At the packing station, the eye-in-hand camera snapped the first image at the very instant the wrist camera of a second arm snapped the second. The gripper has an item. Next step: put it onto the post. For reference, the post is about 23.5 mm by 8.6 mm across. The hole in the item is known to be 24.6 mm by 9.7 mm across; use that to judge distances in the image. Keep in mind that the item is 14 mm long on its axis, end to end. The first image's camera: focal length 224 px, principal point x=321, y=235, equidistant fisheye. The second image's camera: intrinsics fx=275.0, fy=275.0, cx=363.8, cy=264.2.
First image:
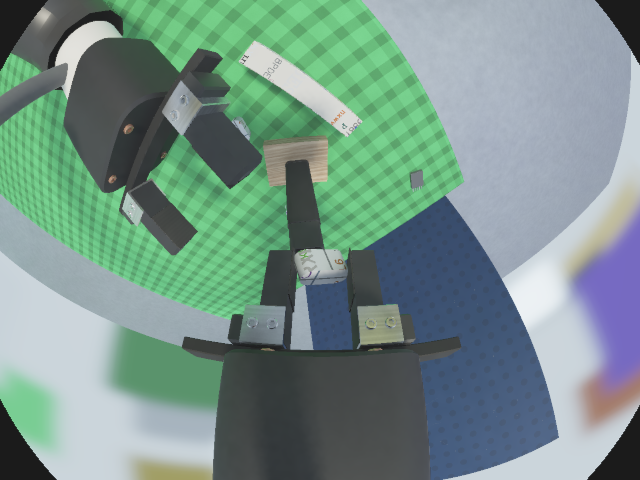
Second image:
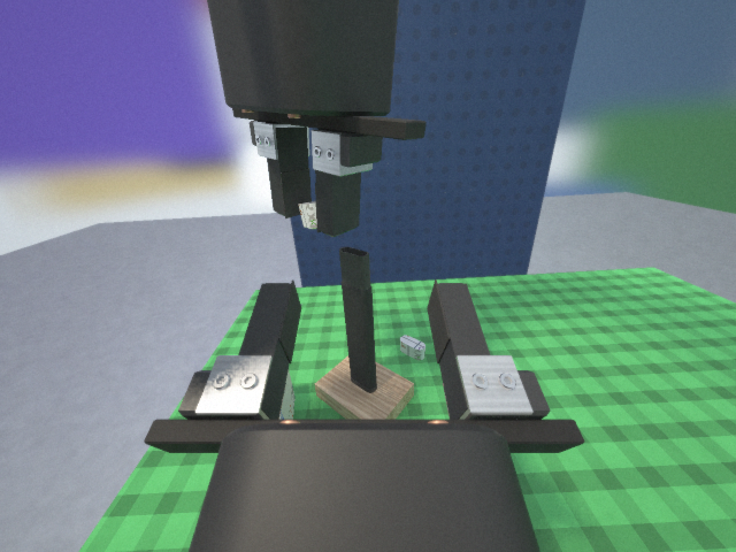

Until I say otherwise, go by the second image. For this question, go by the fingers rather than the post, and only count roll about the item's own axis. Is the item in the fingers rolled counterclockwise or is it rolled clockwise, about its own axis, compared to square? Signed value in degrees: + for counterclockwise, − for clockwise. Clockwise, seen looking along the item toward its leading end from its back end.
-22.6
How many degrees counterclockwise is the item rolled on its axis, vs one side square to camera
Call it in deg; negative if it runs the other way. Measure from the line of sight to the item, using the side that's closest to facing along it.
+15.5
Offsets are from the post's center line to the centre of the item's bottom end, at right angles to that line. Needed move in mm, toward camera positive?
-13.1 mm
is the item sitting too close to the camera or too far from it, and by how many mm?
too close to the camera, 13.1 mm
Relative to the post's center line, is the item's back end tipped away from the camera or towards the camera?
away
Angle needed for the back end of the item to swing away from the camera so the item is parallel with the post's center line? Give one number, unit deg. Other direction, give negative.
-8.3
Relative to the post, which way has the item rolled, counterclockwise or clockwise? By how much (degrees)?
22.3° clockwise
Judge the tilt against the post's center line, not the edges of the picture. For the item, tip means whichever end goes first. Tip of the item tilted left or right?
Right
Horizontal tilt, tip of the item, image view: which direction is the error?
Right
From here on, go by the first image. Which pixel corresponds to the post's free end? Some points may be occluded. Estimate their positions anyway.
x=307, y=251
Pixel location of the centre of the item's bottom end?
x=317, y=256
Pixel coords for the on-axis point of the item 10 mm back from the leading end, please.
x=323, y=271
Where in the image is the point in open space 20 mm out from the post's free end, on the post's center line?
x=310, y=276
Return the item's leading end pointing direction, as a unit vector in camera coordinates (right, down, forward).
[-0.32, -0.71, 0.63]
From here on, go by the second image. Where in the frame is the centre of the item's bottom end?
x=317, y=225
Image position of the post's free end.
x=353, y=251
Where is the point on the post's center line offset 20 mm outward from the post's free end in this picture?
x=351, y=221
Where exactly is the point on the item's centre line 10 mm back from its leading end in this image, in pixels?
x=313, y=208
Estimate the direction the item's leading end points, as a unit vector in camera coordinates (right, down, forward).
[0.18, 0.94, 0.29]
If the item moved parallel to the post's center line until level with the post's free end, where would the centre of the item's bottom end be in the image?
x=322, y=262
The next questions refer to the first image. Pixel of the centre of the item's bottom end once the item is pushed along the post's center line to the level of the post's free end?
x=312, y=226
